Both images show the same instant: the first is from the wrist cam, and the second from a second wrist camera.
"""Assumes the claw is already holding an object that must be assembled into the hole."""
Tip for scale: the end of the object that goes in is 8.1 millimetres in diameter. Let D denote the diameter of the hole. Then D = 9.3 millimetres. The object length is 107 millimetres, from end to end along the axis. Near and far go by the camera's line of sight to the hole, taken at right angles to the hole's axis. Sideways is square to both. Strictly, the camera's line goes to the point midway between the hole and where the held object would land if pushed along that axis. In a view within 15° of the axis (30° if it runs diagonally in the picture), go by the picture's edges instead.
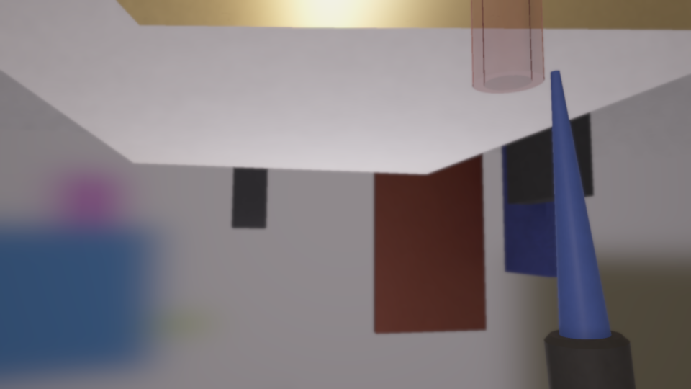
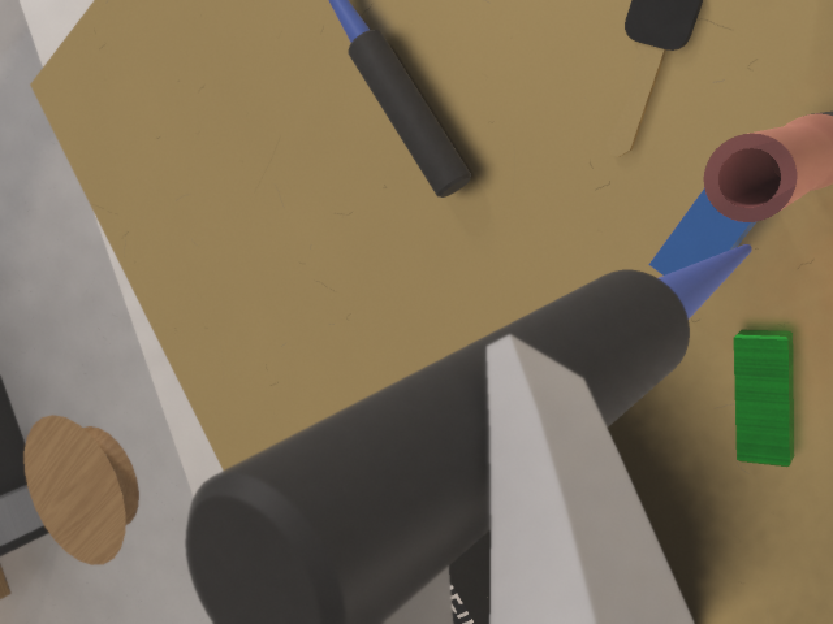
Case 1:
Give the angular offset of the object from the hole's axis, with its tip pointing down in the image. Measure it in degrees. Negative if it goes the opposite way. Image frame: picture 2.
-2
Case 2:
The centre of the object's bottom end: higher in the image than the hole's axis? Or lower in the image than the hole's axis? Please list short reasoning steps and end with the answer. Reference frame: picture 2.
Tip at (746, 249), hole at (749, 178)
Gap along the axis ≈ 1.2 mm
Pushed straight in, it lands at (748, 248)
Its miss has a component of 69.5 px down in the image
Scale that way ≈ 6.3 px/mm
Offset = 69.5 / 6.3 = 11.0 mm
Answer: Lower
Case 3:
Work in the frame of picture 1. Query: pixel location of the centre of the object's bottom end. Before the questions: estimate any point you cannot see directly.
(555, 71)
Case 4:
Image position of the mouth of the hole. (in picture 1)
(507, 83)
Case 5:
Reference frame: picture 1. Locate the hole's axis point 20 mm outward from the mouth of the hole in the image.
(510, 181)
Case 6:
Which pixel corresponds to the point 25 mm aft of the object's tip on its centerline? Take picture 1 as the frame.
(570, 208)
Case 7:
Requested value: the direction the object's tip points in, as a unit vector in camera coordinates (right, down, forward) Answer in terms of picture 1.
[-0.07, -0.99, 0.10]
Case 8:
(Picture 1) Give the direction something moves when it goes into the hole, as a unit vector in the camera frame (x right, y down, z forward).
[0.01, -0.99, 0.10]
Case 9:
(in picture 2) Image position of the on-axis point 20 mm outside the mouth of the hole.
(719, 190)
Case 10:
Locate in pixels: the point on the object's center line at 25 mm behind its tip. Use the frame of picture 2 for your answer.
(695, 283)
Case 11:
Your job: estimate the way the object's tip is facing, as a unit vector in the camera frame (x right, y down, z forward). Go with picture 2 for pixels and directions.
[0.59, -0.25, 0.77]
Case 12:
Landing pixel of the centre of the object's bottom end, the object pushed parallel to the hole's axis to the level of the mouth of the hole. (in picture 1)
(554, 65)
